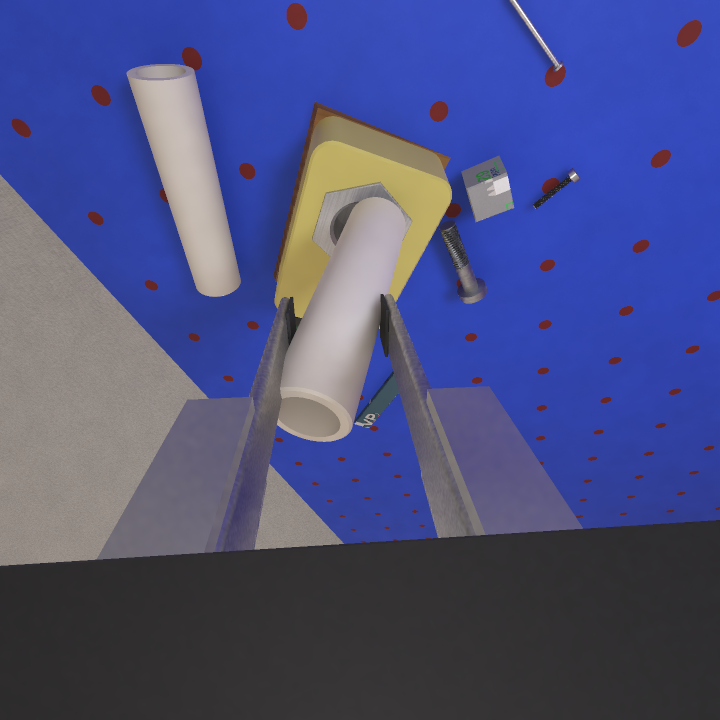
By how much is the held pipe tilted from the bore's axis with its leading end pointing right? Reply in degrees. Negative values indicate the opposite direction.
+14
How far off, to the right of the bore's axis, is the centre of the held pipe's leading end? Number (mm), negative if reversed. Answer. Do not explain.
+8
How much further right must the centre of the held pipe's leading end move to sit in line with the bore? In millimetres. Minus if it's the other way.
-8
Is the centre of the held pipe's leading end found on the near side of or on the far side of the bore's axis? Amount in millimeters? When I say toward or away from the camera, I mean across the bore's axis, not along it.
near side, 6 mm
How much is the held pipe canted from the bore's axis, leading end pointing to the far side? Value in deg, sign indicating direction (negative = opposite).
+2
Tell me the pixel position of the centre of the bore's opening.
(361, 231)
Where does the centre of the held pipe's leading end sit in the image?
(377, 224)
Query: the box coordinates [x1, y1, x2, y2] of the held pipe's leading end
[349, 197, 405, 249]
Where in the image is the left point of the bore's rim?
(333, 234)
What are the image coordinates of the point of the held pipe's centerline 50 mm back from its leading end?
(355, 284)
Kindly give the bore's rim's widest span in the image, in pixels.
56 px
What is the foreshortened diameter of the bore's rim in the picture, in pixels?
49 px
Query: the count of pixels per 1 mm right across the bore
1.9
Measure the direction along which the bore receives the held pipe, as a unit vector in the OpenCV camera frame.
[-0.04, -0.76, 0.65]
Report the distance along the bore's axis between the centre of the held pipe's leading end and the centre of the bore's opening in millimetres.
5 mm
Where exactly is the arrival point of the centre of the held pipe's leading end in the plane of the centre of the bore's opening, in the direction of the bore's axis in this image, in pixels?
(376, 219)
